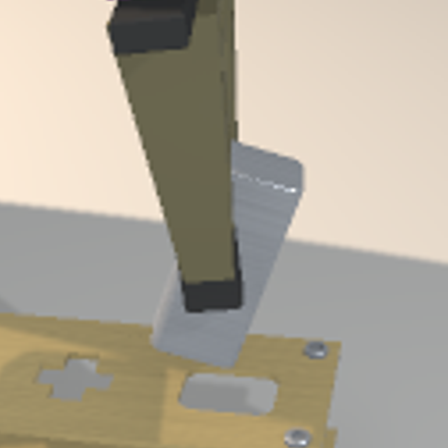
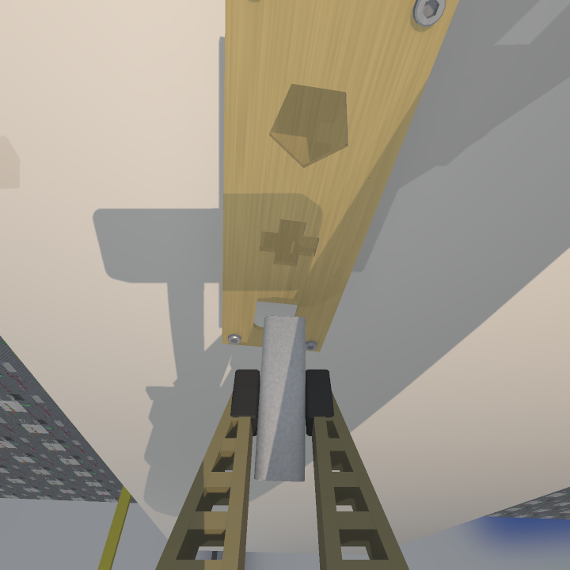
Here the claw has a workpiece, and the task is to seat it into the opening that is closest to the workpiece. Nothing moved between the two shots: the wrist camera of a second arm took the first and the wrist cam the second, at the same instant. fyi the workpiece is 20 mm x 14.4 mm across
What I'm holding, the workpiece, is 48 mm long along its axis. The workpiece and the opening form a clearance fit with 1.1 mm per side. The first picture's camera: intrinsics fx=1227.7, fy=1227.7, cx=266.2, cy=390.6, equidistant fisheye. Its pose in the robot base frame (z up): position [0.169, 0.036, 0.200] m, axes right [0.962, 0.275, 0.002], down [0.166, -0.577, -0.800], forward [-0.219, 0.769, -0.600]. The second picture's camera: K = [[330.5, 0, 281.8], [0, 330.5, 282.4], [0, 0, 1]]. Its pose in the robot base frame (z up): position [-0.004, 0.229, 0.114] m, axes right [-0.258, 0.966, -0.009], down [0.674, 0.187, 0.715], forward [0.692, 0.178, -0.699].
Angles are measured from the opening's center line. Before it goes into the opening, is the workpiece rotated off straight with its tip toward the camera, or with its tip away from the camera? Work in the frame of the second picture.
It's rotated with its tip toward the camera.
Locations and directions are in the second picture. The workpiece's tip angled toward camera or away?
toward
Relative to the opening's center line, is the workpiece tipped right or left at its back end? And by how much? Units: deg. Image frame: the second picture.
left, 1°
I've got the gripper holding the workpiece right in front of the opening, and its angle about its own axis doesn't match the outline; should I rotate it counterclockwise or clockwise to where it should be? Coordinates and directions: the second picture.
Rotate it 8° clockwise.
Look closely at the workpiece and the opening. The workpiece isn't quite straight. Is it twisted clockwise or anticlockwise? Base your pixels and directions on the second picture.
anticlockwise
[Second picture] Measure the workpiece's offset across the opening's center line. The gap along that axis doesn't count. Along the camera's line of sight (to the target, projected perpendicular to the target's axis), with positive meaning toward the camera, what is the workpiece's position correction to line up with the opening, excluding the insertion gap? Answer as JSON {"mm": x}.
{"mm": -8}
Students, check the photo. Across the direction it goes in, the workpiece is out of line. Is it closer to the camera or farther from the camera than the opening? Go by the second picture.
Closer
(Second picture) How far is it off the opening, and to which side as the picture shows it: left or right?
4 mm to the right
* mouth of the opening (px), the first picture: [229, 390]
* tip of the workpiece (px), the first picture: [194, 341]
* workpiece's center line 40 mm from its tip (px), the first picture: [247, 196]
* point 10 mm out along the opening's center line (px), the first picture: [228, 355]
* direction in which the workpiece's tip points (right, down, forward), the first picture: [-0.31, 0.74, 0.60]
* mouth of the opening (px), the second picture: [275, 315]
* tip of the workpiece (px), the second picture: [284, 325]
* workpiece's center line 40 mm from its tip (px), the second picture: [280, 447]
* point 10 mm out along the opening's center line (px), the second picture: [274, 335]
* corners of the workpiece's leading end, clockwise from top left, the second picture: [263, 315], [306, 316], [303, 334], [266, 333]
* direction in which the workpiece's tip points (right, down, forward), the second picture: [0.04, -0.90, 0.44]
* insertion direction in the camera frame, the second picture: [0.01, -0.71, 0.70]
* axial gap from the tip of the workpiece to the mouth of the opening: 11 mm
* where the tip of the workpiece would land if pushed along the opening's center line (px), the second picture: [285, 302]
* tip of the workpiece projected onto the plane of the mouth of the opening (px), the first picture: [195, 379]
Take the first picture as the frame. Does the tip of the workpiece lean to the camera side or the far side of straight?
It leans to the far side, by 3°.
